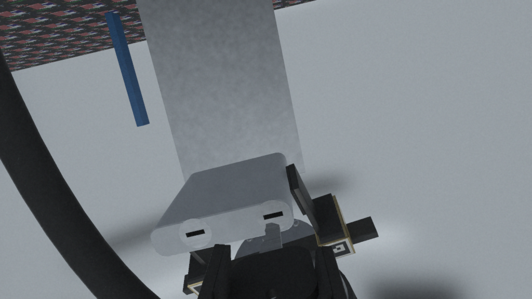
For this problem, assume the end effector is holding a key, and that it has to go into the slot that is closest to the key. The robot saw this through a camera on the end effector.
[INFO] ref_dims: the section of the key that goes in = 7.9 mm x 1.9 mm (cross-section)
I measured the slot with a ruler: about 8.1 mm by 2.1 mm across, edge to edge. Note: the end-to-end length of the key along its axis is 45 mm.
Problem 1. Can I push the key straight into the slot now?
Not yet. Tilt the key's rear end 2° left, pivoting on its tip. Move the key 1.4 mm right. Then push it straight in.
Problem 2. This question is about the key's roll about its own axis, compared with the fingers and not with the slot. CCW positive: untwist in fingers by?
-15°
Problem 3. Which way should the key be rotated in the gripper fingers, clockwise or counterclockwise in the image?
Clockwise
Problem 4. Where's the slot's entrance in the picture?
[273, 215]
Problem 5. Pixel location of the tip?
[269, 225]
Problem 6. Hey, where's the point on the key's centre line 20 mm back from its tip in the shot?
[271, 255]
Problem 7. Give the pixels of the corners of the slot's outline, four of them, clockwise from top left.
[262, 215], [282, 211], [283, 215], [264, 219]
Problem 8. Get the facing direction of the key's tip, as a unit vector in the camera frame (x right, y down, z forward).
[-0.02, -0.27, 0.96]
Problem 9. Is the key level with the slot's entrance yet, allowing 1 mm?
No
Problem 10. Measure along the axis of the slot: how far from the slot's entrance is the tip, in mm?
7.4 mm
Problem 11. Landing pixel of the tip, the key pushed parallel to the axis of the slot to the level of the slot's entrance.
[269, 216]
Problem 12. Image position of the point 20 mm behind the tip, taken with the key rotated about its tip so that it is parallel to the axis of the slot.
[268, 255]
